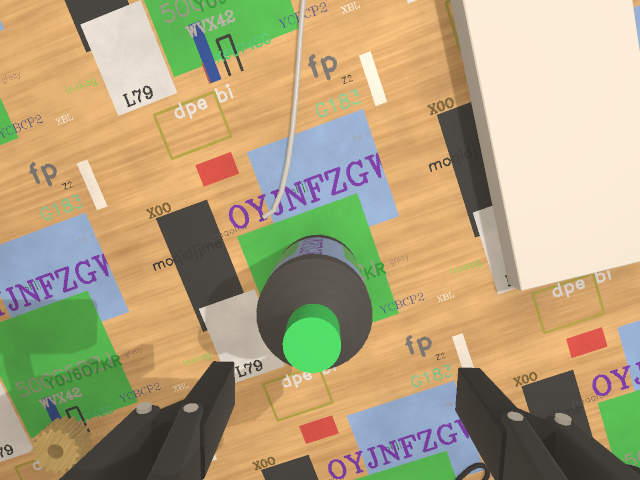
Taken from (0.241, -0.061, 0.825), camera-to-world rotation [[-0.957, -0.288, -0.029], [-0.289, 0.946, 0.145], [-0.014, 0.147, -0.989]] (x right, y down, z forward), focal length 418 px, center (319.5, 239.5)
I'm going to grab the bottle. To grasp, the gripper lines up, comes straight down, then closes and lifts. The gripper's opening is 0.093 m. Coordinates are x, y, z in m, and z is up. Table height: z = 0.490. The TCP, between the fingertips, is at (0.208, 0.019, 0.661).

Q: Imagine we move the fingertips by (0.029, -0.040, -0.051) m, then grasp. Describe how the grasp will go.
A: The fingers miss it, and close on air.

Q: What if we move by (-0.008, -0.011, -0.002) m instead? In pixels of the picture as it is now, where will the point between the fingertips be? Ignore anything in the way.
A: (370, 365)

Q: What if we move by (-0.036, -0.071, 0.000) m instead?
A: (483, 252)

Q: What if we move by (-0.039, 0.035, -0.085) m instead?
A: (382, 386)

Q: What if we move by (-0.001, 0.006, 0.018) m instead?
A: (345, 426)

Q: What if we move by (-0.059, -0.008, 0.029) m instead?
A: (517, 452)

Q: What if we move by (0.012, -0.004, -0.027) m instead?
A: (321, 343)

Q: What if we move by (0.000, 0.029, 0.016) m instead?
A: (325, 472)
